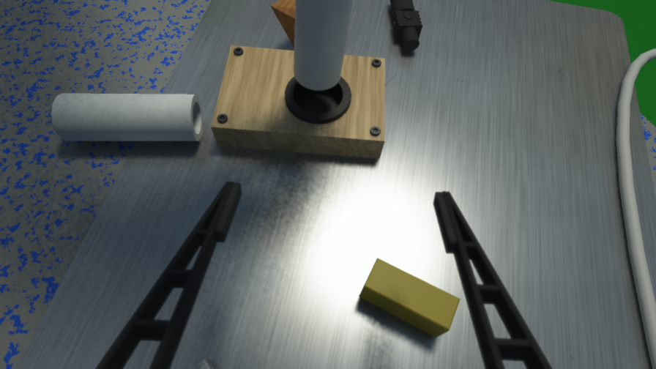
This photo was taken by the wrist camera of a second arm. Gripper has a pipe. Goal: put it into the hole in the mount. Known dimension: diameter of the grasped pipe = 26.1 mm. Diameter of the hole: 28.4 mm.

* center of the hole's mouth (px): (318, 93)
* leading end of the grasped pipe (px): (317, 72)
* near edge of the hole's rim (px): (317, 113)
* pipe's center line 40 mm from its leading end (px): (323, 10)
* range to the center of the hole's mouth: 24.0 cm
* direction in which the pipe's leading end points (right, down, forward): [-0.09, 0.49, 0.87]
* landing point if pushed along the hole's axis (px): (316, 86)
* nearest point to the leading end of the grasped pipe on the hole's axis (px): (318, 79)

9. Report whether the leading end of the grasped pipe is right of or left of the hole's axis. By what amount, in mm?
left, 0.9 mm

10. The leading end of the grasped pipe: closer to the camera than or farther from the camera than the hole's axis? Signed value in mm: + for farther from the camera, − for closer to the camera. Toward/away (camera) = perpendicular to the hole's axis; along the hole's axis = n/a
5.3

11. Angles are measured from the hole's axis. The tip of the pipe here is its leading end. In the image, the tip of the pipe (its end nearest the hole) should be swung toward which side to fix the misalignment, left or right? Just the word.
right

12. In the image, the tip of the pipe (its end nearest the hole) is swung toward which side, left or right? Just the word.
left
